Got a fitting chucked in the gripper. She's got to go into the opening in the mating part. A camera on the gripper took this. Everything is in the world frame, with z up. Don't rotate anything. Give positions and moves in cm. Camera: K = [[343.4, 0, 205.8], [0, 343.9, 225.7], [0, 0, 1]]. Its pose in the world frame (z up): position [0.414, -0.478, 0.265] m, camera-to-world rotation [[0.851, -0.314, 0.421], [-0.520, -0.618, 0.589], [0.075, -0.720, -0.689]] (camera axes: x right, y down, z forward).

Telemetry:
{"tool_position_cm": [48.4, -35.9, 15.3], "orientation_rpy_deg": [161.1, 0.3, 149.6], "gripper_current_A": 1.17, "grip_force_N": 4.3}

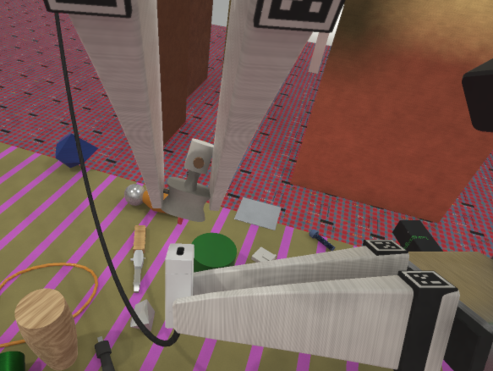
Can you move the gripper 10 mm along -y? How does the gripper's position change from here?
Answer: [0.0, -1.0, 0.0]
